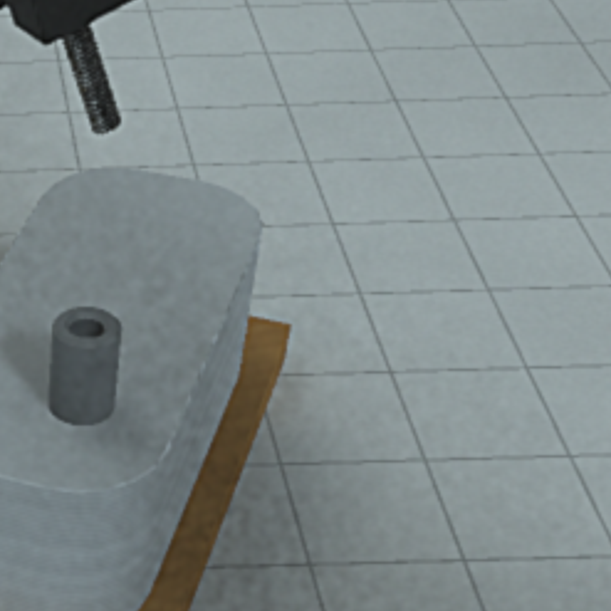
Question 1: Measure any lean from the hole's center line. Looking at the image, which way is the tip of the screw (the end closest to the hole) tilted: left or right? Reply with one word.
right
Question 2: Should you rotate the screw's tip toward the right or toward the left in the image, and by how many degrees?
Toward the left, 21°
